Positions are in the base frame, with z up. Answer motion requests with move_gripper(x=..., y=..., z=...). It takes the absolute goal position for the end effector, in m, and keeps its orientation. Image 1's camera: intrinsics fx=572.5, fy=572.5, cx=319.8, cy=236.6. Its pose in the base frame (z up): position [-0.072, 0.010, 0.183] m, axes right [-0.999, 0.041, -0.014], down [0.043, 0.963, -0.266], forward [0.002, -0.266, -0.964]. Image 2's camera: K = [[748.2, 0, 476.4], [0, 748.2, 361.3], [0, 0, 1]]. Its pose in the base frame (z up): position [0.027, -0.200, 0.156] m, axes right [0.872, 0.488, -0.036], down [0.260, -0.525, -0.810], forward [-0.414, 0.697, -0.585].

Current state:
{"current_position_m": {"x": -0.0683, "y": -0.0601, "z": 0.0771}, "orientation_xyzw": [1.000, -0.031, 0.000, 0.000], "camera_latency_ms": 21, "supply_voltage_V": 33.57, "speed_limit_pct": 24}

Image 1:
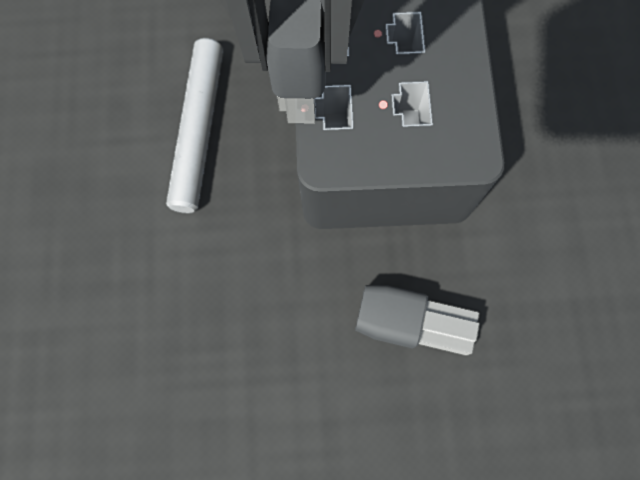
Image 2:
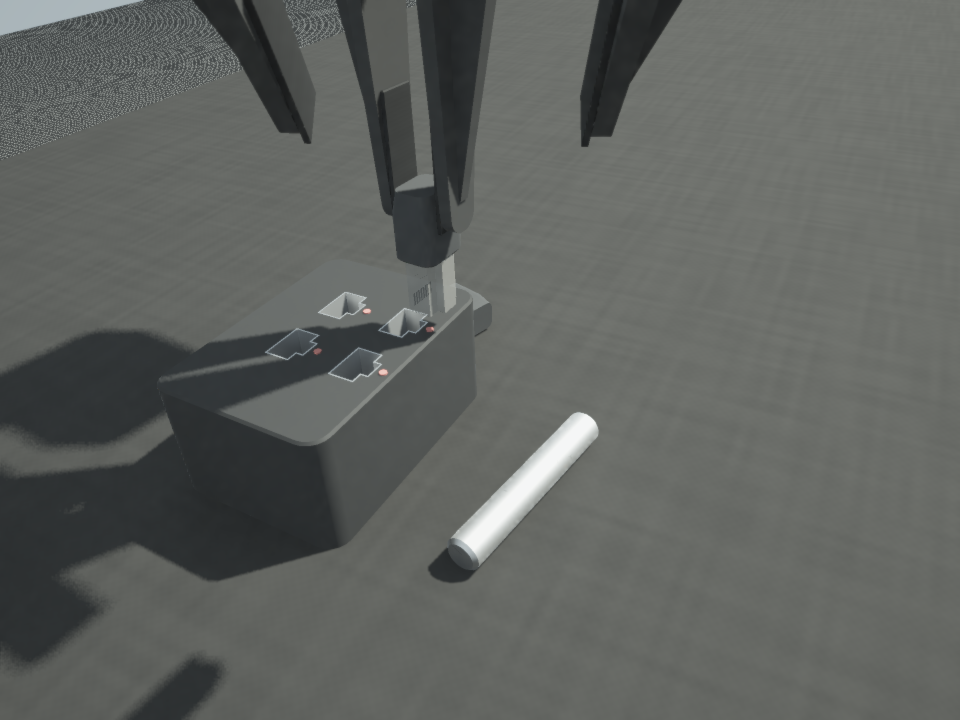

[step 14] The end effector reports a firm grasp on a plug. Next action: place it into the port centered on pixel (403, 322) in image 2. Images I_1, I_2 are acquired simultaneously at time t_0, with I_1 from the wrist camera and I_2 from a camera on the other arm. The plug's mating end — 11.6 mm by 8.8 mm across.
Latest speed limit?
24%

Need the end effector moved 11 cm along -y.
move_gripper(x=-0.0683, y=-0.1701, z=0.0771)
